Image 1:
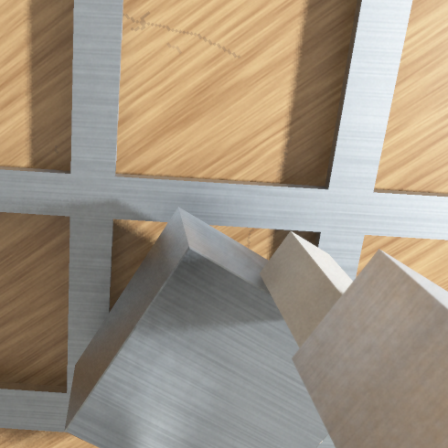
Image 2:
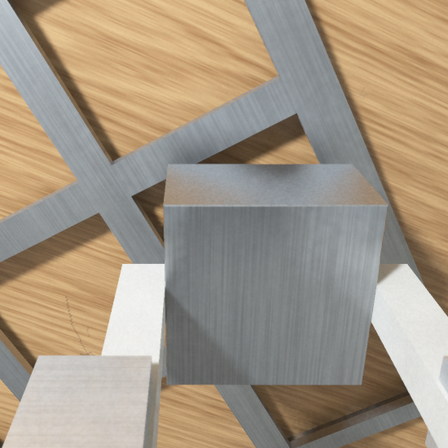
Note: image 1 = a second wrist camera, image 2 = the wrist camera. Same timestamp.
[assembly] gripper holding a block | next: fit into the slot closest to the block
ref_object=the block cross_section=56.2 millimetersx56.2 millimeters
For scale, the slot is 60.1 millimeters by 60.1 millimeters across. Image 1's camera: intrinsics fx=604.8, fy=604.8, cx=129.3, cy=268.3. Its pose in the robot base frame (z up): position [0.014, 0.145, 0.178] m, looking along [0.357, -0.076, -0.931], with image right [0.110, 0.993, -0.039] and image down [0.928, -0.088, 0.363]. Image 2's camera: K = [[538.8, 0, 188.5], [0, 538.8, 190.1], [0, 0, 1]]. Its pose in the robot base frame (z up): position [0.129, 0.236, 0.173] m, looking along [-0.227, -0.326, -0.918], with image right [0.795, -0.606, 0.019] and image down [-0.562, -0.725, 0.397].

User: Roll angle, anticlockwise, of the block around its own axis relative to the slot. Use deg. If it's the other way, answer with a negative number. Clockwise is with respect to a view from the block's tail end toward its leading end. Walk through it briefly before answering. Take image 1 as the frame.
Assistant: Across its leading end, its midline runs from [156, 406] to [264, 257]
Matched to the slot, that would run from [198, 417] to [217, 243]
So it's rolled about 28° clockwise
Final answer: -28

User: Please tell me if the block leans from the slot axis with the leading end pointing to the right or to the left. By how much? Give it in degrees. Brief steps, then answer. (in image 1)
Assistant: Leading end at [207, 335]
30 mm back along its center line: [222, 393]
If it were straight, that would be at [217, 392]
The difference has a component of 4.7 px to the right
At about 4.14 px/mm, that's 4.7 / 4.14 = 1.1 mm
Its tail end leans asin(1.1 / 30) = 2° that way, so its leading end points to the left
Final answer: 2° left
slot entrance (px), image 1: [206, 318]
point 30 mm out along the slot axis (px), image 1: [215, 369]
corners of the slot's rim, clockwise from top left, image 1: [113, 219], [321, 232], [289, 408], [105, 395]
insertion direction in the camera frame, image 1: [0.04, -0.36, 0.93]
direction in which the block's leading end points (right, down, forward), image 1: [0.00, -0.37, 0.93]
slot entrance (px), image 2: [251, 228]
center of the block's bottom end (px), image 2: [255, 246]
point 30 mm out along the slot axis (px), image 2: [264, 276]
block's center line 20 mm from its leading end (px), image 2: [263, 278]
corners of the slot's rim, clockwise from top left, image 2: [131, 196], [296, 113], [364, 259], [212, 325]
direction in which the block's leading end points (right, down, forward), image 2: [0.00, -0.37, 0.93]
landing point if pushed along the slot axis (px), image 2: [251, 230]
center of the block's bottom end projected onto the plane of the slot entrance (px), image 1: [204, 318]
